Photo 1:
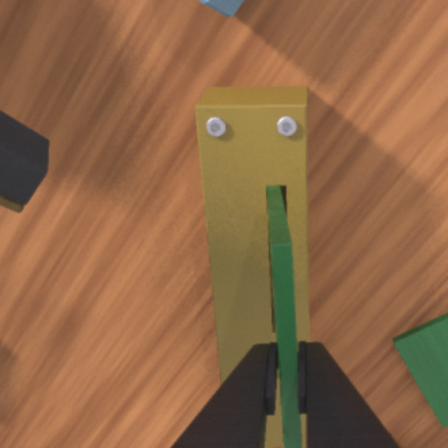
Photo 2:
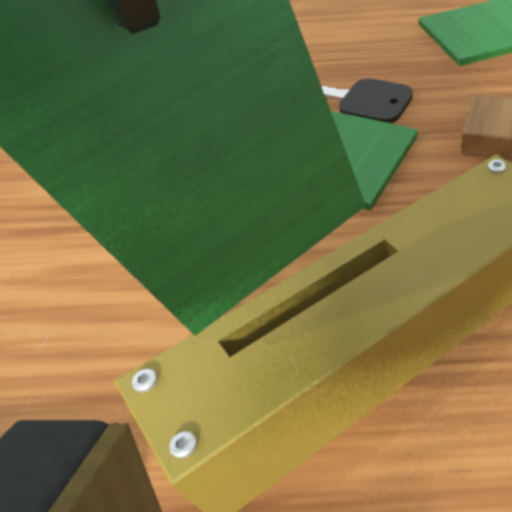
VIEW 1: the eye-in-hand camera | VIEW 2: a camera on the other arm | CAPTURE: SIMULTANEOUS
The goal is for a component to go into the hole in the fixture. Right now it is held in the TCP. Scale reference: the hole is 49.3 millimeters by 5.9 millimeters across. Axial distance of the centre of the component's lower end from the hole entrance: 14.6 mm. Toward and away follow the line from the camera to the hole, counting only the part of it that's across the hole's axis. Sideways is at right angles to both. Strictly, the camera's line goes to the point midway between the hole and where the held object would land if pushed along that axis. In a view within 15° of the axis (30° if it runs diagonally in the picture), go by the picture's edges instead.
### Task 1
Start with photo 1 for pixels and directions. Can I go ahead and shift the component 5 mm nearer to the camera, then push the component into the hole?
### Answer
No. That move goes the wrong way. Swing the component's tail end 3.2 degrees to the left and 9.2 degrees further from the camera, pivoting on its leading end. Shift the component 5 mm further from the camera. Then push it straight in.
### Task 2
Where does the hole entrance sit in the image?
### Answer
x=278, y=263
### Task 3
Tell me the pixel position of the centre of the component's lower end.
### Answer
x=277, y=268
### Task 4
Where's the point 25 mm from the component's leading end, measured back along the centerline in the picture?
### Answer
x=281, y=297
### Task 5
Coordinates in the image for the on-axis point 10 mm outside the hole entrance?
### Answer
x=277, y=277
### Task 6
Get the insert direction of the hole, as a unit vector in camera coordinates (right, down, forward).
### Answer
[-0.01, -0.47, 0.88]
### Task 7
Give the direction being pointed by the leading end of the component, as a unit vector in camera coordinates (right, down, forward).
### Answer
[-0.09, -0.33, 0.94]
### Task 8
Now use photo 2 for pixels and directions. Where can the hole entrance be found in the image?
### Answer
x=313, y=293
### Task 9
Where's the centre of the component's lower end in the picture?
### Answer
x=281, y=264
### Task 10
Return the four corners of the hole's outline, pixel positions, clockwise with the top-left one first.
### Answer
x=217, y=341, x=384, y=239, x=398, y=251, x=229, y=357
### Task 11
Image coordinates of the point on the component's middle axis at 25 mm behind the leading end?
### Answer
x=228, y=180
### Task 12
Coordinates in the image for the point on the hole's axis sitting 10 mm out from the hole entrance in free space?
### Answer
x=305, y=266
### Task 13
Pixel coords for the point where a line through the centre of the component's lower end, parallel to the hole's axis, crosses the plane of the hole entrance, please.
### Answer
x=295, y=303
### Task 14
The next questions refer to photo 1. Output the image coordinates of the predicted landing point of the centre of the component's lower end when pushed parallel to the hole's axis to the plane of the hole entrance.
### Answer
x=279, y=247
